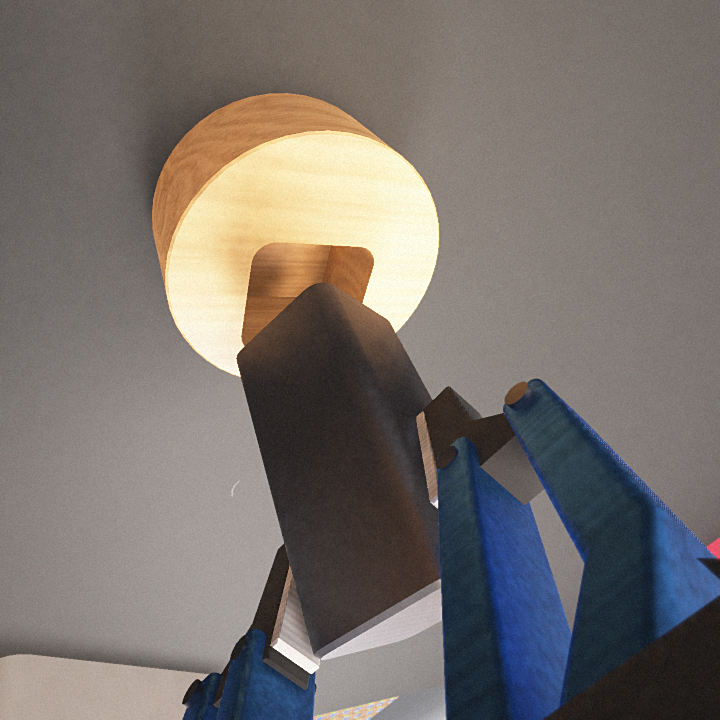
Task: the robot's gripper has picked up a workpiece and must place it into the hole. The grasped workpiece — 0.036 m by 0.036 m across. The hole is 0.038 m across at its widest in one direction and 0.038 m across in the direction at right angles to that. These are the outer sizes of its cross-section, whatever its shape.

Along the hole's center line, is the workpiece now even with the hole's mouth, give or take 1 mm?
no
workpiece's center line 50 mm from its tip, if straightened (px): [390, 478]

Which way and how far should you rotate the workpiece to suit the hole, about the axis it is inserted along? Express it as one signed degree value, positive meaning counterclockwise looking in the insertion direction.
+31°

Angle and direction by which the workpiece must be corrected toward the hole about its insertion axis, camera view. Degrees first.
31° counterclockwise

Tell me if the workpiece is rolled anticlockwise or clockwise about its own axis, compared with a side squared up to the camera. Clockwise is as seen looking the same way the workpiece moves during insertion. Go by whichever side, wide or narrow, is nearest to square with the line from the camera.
anticlockwise
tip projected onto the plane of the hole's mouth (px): [301, 313]

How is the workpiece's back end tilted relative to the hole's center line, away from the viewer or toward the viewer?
away

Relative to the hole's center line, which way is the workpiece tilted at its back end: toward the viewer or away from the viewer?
away
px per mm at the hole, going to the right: 3.3
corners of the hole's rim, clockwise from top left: [254, 240], [379, 247], [349, 346], [238, 352]

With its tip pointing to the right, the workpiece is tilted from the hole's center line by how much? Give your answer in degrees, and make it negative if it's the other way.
5

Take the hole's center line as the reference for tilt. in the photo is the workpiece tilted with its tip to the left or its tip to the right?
right
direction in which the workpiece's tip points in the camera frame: [-0.35, -0.73, 0.59]
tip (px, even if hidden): [316, 340]

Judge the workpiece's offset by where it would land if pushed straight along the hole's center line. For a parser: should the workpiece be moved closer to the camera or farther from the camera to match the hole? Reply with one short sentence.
It should be moved closer to the camera.

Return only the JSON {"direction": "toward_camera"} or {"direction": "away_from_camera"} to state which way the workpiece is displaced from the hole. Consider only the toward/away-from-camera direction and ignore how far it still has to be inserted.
{"direction": "away_from_camera"}
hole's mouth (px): [308, 300]
